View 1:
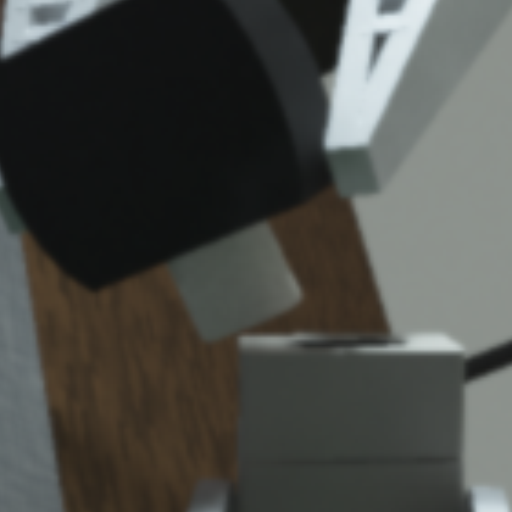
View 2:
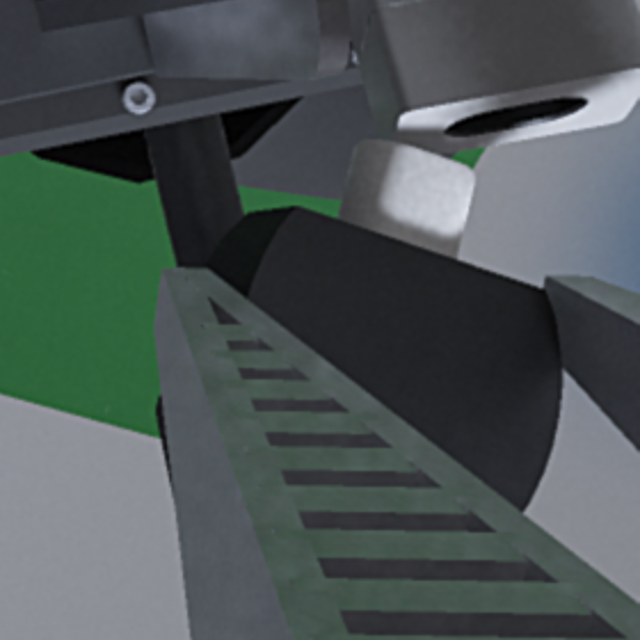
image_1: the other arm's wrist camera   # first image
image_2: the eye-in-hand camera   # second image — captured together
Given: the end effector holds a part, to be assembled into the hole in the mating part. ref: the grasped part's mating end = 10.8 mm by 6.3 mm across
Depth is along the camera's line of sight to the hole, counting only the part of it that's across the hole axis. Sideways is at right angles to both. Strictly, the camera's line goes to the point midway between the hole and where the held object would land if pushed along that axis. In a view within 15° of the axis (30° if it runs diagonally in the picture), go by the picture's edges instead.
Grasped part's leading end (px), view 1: (253, 320)
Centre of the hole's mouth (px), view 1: (348, 343)
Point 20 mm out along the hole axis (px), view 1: (350, 137)
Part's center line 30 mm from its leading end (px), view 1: (116, 35)
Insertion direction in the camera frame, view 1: [-0.01, 1.00, -0.02]
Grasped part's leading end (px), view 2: (415, 157)
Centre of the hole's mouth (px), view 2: (515, 117)
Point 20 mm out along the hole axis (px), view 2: (584, 333)
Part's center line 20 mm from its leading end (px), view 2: (366, 370)
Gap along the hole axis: 2.2 mm
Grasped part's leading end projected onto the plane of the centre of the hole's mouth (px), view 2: (408, 135)
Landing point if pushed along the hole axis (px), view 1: (253, 343)

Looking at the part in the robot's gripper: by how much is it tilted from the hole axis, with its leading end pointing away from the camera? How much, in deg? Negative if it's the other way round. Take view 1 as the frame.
5

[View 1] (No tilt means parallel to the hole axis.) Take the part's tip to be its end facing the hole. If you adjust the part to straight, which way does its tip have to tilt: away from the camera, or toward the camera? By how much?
Toward the camera, 5 degrees

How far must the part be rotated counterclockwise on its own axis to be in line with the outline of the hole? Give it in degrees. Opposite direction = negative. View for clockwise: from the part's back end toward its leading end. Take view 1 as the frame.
27

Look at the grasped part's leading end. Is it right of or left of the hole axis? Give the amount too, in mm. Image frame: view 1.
Left, 9.1 mm

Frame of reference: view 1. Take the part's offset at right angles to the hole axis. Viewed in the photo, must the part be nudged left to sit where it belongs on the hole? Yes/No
No

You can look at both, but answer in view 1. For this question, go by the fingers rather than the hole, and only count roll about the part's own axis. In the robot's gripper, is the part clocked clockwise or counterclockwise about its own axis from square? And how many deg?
Clockwise, 6 degrees

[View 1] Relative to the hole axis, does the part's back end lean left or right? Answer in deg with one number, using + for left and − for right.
26
